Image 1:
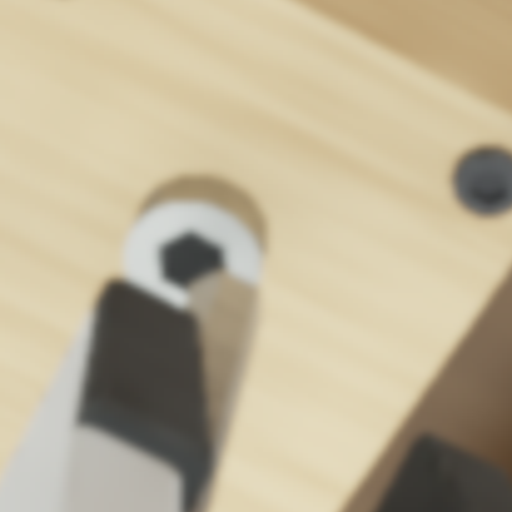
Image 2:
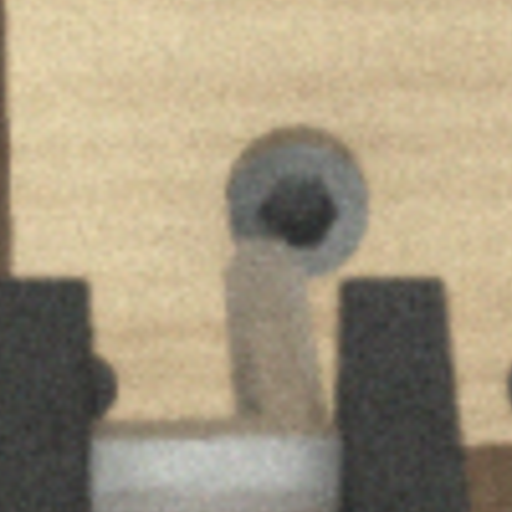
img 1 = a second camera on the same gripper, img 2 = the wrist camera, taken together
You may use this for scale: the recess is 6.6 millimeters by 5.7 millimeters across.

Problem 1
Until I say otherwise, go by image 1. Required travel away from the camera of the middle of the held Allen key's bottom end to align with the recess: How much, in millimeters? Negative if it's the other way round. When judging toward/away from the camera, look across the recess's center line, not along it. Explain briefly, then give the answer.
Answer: Image 1: tip at (226, 301), recess at (192, 264)
Image 2: tip at (262, 269), recess at (298, 212)
Let g be the gap along the axis, d the offset away from image 1's camera, and s the offset to the right in image 1
s ≈ 3.4 mm
In image 1 it looks 1.9 mm out along the axis: 0.52 g + 0.85 d - 0.02 s = 1.9
In image 2 it looks 4.0 mm out along the axis: 0.31 g - 0.95 d + 0.1 s = 4.0
Solving: g = 6.6 mm, d = -1.7 mm
Answer: 1.7
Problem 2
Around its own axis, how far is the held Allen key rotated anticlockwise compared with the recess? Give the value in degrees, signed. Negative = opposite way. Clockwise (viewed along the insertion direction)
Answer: 0
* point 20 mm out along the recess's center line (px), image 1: (148, 403)
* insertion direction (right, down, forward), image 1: [0.17, -0.45, 0.88]
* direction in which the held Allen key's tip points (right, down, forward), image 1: [0.18, -0.42, 0.89]
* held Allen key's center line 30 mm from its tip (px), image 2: (283, 435)
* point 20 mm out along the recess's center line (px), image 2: (308, 299)
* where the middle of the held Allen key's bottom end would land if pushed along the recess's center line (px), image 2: (260, 241)
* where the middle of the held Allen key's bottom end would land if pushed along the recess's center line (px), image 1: (238, 258)
